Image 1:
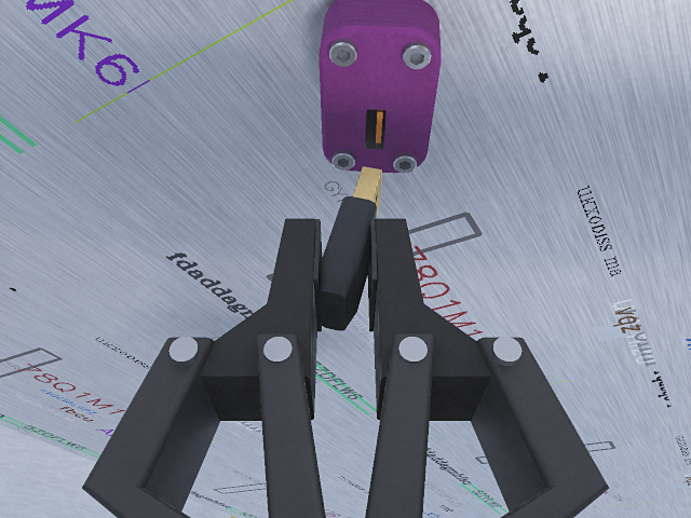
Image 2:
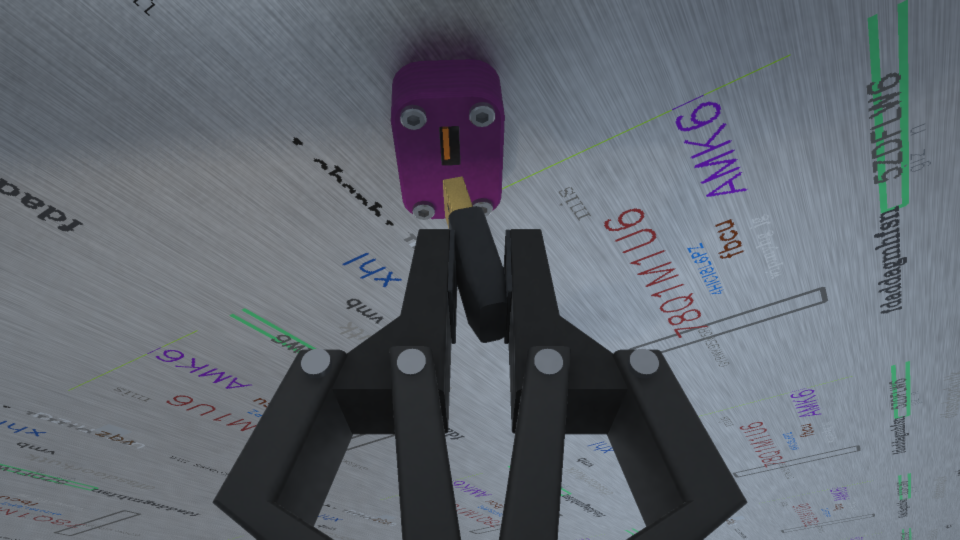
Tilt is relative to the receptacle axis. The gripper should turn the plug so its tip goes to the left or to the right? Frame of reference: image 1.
So the tip goes to the left.
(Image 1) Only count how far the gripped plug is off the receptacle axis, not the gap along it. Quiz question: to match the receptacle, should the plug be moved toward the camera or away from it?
Toward it
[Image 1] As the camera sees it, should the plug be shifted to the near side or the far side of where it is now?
the near side
